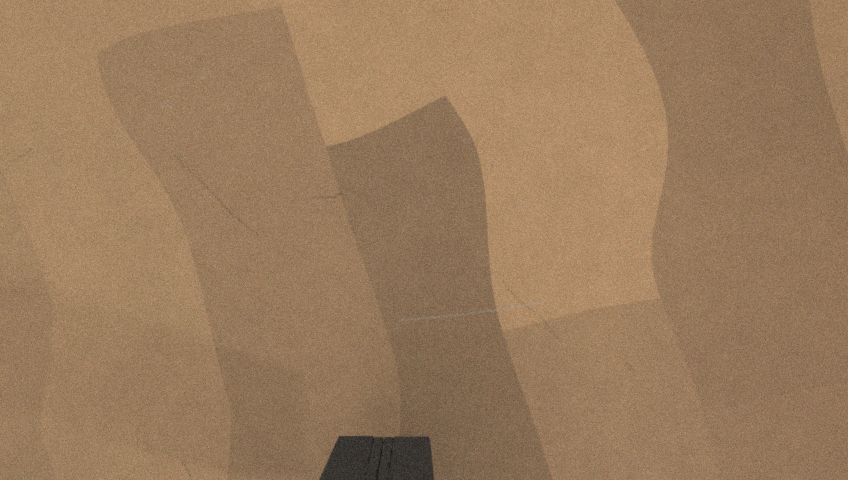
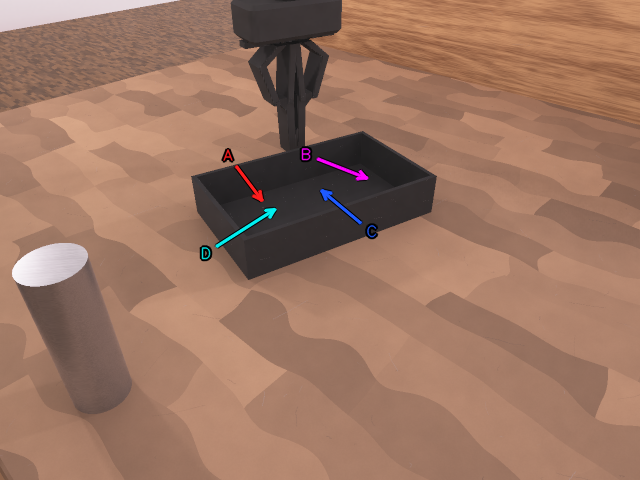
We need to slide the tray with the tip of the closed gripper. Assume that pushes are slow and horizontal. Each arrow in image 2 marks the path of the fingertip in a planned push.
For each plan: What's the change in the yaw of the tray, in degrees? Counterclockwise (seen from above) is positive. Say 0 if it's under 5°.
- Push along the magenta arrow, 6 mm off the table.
-23
